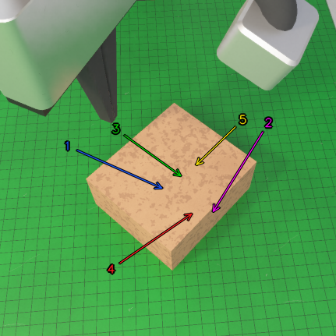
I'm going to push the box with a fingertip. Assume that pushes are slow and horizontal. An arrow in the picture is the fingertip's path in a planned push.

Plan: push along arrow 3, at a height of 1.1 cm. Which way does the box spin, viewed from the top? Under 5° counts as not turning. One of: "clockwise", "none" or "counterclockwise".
clockwise
